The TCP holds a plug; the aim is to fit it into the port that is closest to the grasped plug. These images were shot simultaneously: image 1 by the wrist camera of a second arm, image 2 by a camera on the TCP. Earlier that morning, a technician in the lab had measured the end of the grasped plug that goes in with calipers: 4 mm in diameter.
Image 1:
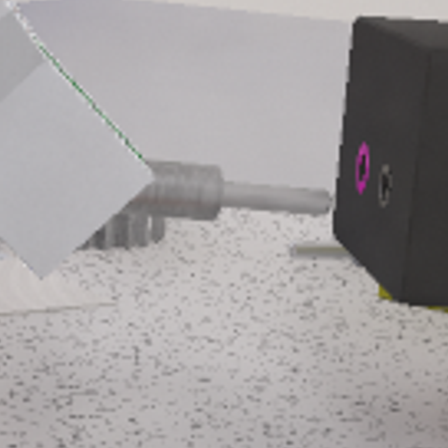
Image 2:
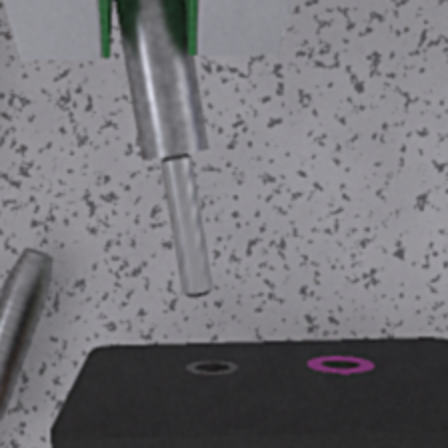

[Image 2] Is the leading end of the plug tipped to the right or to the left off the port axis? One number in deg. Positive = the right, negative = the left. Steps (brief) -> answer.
Leading end at (198, 294)
30 mm back along its center line: (159, 57)
If it were straight, that would be at (191, 56)
The difference has a component of 31.6 px to the left
At about 8.13 px/mm, that's 31.6 / 8.13 = 3.9 mm
Its back end leans asin(3.9 / 30) = 7° that way, so its leading end points to the right
=> 7

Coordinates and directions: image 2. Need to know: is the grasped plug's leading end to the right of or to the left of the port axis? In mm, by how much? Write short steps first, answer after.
Leading end at (198, 294), port at (212, 367)
Gap along the axis ≈ 8.8 mm
Pushed straight in, it lands at (200, 362)
Its miss has a component of 11.3 px to the left
Scale that way ≈ 7.97 px/mm
Offset = 11.3 / 7.97 = 1.4 mm
=> left, 1.4 mm

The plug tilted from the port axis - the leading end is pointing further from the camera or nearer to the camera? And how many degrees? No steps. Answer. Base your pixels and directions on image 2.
further, 4°
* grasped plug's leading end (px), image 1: (328, 203)
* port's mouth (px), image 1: (384, 185)
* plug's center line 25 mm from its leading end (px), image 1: (170, 189)
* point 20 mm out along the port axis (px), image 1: (255, 178)
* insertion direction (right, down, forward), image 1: [1.00, 0.05, 0.08]
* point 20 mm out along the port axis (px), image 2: (207, 207)
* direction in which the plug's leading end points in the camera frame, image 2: [0.17, 0.98, 0.12]
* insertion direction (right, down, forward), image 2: [0.04, 1.00, 0.07]
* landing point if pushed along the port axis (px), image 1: (384, 206)

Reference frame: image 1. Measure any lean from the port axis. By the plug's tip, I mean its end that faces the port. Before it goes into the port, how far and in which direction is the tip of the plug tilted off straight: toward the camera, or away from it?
8° away from the camera

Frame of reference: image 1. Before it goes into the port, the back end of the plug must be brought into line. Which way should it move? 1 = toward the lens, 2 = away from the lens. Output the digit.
2

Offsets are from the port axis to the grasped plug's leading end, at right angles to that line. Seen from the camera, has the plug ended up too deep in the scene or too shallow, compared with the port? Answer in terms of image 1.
Too shallow
